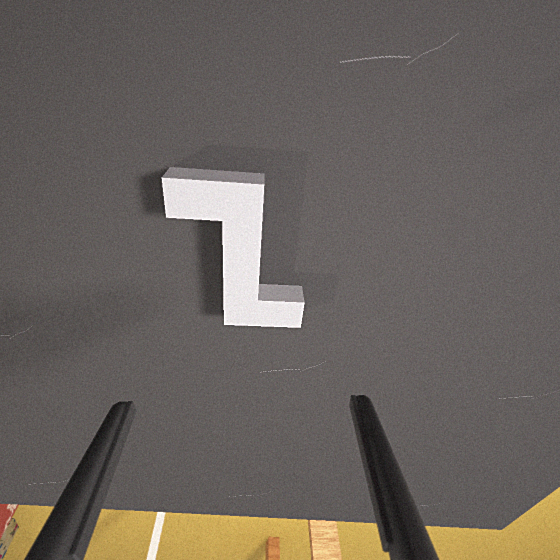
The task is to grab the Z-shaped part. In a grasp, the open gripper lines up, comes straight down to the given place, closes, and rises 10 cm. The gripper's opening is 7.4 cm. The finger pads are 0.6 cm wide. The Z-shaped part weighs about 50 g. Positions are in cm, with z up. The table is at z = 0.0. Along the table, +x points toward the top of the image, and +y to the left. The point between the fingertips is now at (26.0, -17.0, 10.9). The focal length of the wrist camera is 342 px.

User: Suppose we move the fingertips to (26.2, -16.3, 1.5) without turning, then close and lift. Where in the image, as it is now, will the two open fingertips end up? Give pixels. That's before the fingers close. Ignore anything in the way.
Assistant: (175, 260) and (305, 258)

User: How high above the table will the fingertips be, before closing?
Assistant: 1.5 cm

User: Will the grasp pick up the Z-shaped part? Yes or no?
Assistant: Yes
